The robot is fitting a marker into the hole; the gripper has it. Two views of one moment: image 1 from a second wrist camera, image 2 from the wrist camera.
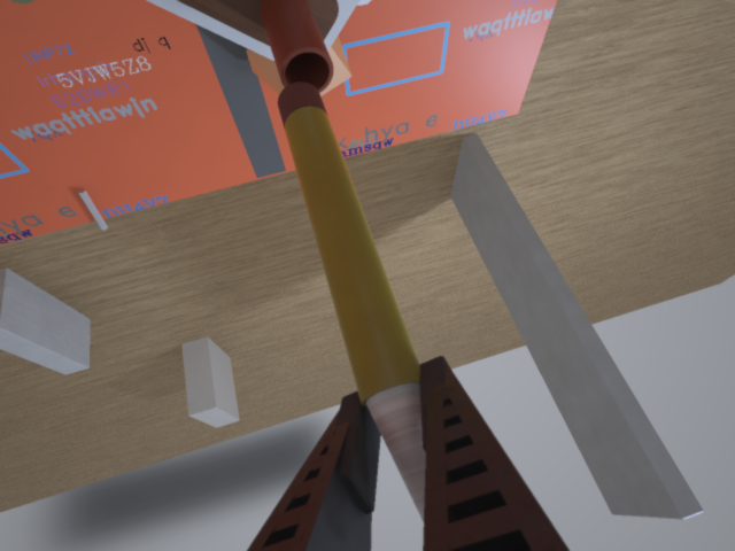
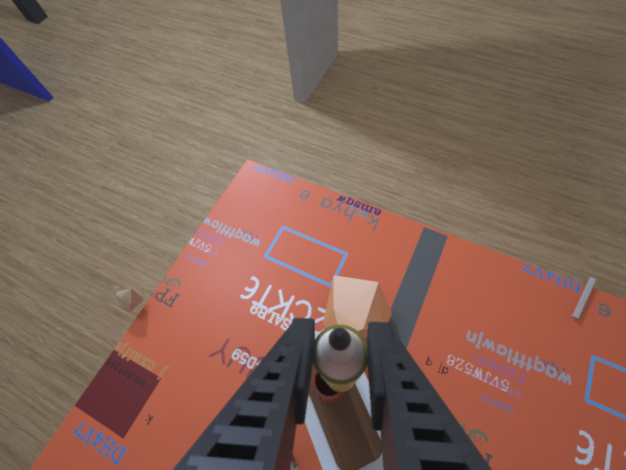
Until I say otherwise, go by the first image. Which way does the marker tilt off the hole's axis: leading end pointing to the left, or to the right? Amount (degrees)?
right, 0.3°
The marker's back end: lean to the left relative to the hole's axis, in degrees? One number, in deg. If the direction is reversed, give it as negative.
0.3
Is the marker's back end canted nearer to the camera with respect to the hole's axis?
yes
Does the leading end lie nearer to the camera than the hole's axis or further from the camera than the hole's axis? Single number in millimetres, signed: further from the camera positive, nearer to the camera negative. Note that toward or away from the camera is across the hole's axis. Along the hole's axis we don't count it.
3.5
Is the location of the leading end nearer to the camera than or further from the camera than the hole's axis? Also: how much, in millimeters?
further, 3.5 mm
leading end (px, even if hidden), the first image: (299,100)
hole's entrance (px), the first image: (307,73)
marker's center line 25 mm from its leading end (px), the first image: (313,145)
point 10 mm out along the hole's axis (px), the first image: (313,90)
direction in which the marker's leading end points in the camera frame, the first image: [-0.28, -0.82, 0.50]
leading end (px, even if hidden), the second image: (340,376)
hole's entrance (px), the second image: (328,380)
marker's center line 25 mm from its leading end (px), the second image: (340,374)
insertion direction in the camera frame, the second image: [0.06, 0.45, 0.89]
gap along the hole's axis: 8.0 mm
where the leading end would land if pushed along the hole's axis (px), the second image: (340,378)
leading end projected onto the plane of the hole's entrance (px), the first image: (294,87)
